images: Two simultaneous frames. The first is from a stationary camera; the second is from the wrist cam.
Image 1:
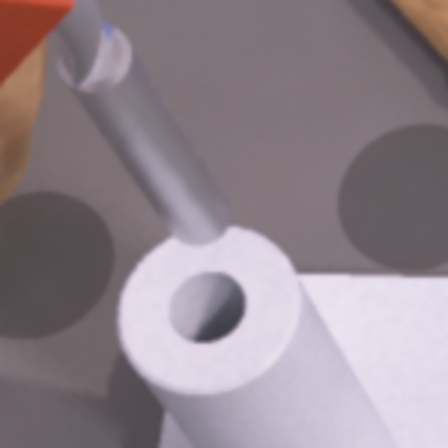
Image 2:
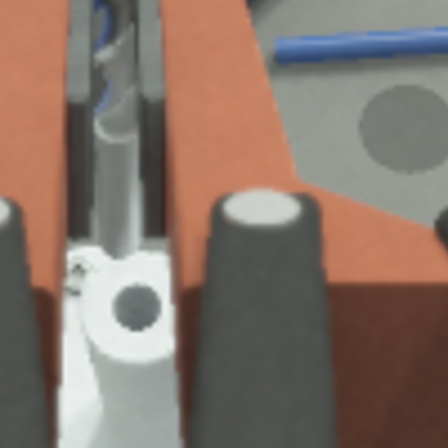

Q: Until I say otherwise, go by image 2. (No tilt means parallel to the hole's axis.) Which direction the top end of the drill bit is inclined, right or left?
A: It is inclined to the right.

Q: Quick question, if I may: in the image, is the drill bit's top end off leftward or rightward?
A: It is off 5° rightward.

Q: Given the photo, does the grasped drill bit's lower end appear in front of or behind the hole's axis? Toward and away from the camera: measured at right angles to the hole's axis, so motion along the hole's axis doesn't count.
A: behind

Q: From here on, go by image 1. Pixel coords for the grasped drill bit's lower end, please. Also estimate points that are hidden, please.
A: (201, 217)

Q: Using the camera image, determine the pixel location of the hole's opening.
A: (207, 307)

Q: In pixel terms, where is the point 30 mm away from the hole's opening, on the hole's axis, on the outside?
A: (91, 132)

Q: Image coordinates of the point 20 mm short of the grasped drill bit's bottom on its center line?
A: (130, 112)

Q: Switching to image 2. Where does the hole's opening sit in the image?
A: (137, 307)

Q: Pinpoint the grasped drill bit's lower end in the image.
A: (119, 241)

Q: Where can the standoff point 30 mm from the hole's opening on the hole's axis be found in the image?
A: (116, 204)

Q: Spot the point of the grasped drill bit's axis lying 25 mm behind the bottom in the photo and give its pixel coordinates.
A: (118, 141)

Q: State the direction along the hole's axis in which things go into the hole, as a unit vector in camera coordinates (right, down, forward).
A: [0.07, 0.55, 0.83]

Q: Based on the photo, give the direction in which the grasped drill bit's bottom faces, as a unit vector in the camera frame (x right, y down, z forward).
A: [0.00, 0.57, 0.82]

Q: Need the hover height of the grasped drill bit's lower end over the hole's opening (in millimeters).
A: 12.9

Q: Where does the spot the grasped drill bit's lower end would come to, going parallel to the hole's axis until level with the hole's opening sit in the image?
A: (127, 283)

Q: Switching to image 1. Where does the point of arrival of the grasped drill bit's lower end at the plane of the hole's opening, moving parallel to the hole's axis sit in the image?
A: (246, 288)

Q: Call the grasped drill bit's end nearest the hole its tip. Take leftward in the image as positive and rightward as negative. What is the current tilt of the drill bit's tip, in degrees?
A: 2°

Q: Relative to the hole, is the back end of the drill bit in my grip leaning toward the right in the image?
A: Yes

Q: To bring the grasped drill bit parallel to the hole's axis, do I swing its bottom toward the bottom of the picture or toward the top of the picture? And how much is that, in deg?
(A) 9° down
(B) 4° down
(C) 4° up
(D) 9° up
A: B

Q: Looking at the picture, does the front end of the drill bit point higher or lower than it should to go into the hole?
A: higher
